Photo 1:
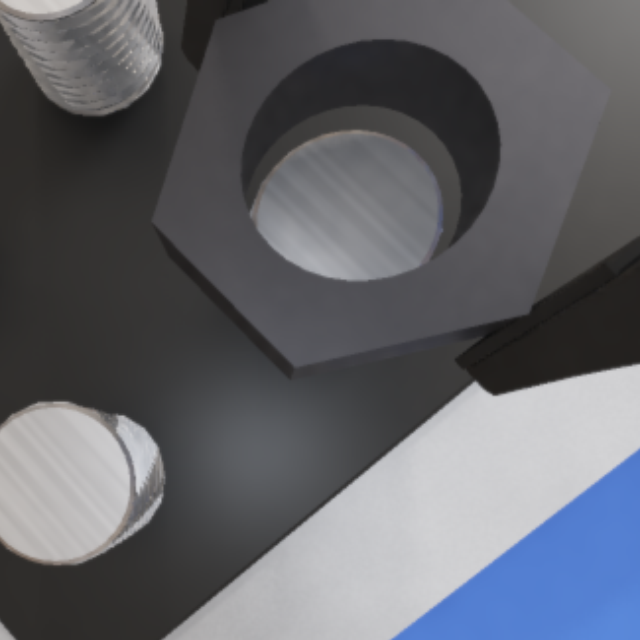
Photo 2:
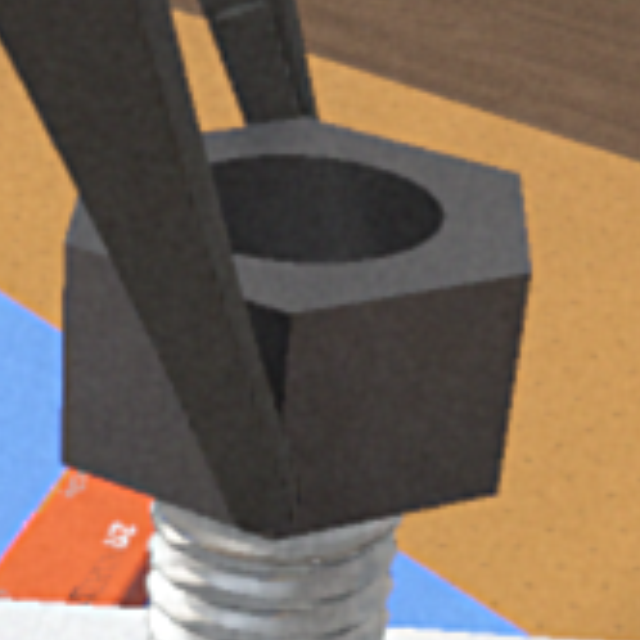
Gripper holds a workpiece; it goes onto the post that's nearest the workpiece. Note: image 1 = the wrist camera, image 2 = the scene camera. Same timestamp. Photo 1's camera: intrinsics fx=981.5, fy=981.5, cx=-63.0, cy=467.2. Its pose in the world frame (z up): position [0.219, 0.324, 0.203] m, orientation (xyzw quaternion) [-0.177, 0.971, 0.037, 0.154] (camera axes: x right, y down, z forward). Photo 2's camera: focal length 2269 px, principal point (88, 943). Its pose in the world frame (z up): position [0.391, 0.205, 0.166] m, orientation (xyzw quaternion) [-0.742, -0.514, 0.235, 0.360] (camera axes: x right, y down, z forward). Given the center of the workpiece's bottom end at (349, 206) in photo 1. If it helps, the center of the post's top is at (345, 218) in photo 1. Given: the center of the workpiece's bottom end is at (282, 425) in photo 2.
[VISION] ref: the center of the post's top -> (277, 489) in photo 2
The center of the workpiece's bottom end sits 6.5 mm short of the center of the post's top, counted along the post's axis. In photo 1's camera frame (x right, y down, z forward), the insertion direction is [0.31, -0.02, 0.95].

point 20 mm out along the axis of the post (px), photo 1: (359, 177)
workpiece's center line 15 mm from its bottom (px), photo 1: (360, 174)
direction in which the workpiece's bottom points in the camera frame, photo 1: [0.32, -0.02, 0.95]
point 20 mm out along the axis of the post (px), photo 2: (293, 283)
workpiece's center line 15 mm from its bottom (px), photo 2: (295, 267)
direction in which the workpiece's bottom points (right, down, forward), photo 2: [-0.02, 0.77, 0.63]
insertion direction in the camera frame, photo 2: [-0.02, 0.78, 0.63]
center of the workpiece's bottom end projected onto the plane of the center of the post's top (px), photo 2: (277, 489)
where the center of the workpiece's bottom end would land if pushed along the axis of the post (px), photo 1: (345, 218)

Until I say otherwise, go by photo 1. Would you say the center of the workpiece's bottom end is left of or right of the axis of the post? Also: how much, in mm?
0 mm
